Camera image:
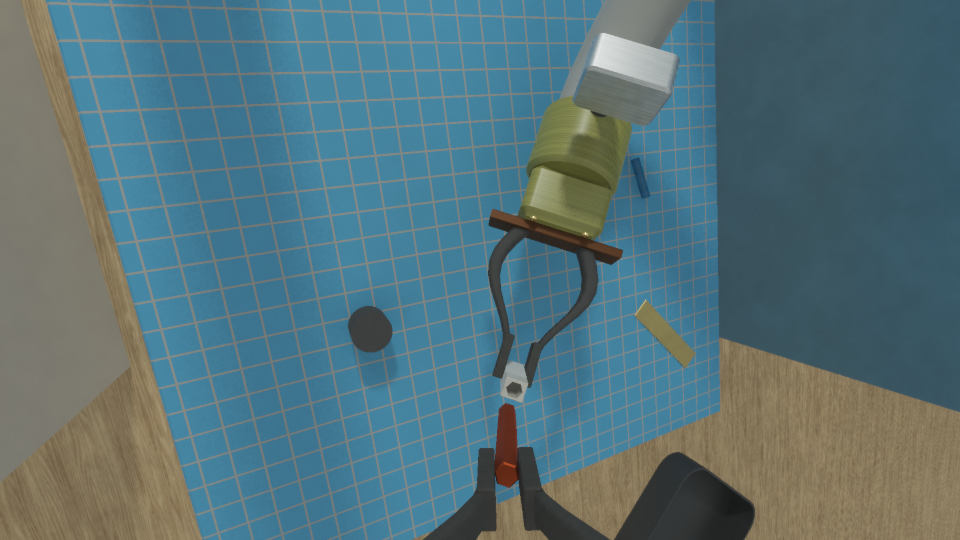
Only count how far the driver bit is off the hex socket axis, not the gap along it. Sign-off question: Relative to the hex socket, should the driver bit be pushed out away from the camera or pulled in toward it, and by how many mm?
In toward the camera, 4.7 mm
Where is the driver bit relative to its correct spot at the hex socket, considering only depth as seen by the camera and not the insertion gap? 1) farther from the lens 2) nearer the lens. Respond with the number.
1
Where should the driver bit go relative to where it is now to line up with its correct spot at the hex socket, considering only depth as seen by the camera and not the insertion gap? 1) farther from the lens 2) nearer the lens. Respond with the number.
2
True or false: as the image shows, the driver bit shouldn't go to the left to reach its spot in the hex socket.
True
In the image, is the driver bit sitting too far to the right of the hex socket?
No
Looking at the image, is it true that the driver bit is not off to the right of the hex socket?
Yes
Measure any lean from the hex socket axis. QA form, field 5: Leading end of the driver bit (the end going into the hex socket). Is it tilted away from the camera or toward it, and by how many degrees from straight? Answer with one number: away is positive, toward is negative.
2.0°
